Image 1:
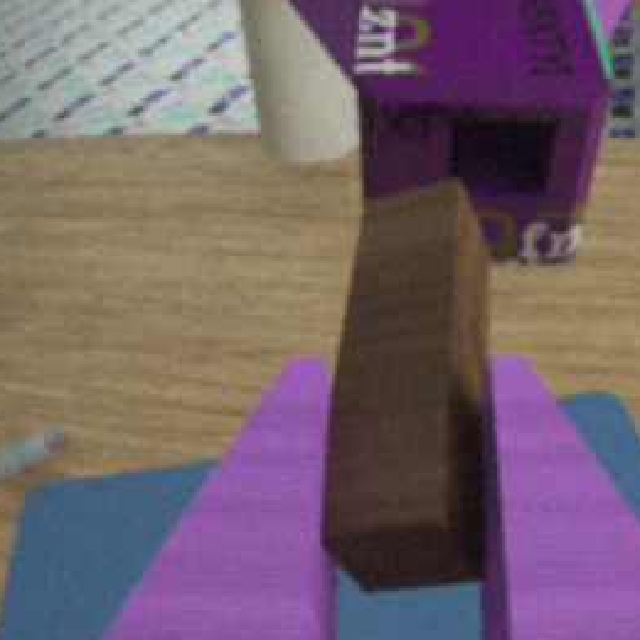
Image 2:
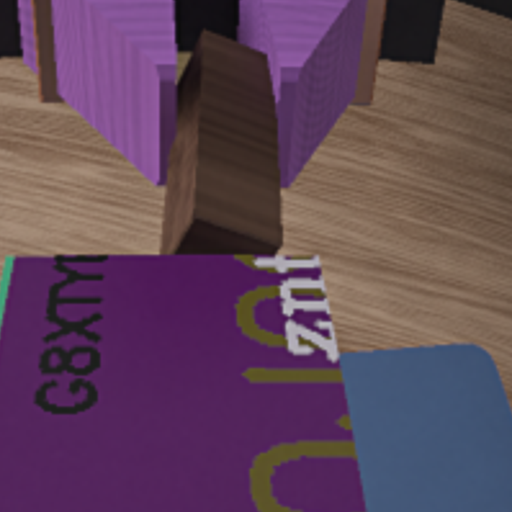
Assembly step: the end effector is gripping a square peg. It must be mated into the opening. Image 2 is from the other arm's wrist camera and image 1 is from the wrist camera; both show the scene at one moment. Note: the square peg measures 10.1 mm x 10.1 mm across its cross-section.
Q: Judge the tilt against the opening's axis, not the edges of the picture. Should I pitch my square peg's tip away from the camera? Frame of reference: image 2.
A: No.
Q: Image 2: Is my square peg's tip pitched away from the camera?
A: Yes.
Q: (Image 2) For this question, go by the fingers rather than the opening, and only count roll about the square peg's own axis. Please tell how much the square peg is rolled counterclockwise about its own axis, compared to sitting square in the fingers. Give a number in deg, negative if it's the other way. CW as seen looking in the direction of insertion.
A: +21
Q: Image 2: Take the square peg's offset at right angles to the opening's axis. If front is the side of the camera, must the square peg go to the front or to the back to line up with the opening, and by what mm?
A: To the front, 0.6 mm.
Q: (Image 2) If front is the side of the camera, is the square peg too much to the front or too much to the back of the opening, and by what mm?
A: Too much to the back, 0.6 mm.
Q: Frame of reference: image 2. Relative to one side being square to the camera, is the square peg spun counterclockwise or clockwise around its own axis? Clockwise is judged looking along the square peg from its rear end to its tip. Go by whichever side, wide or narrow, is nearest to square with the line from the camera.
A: Counterclockwise
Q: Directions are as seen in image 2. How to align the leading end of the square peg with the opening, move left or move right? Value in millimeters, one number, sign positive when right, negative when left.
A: -8.2
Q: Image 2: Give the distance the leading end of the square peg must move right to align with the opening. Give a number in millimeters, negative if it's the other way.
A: -8.2
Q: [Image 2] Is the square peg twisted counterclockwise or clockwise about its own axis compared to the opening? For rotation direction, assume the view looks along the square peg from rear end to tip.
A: Counterclockwise
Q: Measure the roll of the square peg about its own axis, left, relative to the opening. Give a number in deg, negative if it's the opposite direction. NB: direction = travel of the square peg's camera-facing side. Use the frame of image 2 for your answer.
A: -21
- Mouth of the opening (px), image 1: (500, 159)
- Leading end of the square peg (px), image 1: (428, 224)
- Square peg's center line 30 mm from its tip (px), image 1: (407, 468)
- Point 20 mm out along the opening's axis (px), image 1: (514, 298)
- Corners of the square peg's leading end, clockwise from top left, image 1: (364, 199), (459, 175), (489, 248), (400, 269)
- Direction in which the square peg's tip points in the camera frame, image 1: [0.06, -0.70, 0.71]
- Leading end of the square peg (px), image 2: (218, 262)
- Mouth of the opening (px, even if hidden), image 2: (139, 322)
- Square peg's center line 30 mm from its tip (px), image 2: (223, 103)
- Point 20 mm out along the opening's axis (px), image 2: (143, 205)
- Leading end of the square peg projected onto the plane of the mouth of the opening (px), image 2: (223, 325)
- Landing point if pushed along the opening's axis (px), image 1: (427, 160)
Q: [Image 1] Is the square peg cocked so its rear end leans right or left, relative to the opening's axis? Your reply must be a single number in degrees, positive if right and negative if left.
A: -3
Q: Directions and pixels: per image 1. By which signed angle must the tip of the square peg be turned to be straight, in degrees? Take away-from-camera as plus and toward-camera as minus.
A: -7°
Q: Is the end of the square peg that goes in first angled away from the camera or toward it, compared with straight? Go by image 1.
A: away
